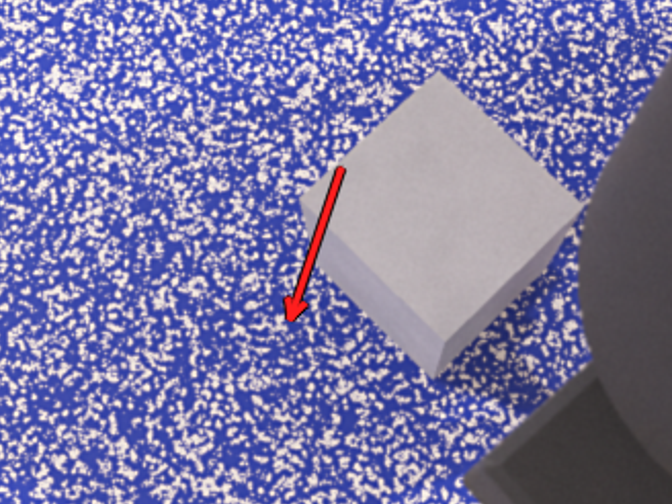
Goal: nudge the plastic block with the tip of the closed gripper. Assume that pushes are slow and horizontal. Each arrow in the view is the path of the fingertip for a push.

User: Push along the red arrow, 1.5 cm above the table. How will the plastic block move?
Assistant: It slides, and turns counterclockwise by about 25° (seen from above).
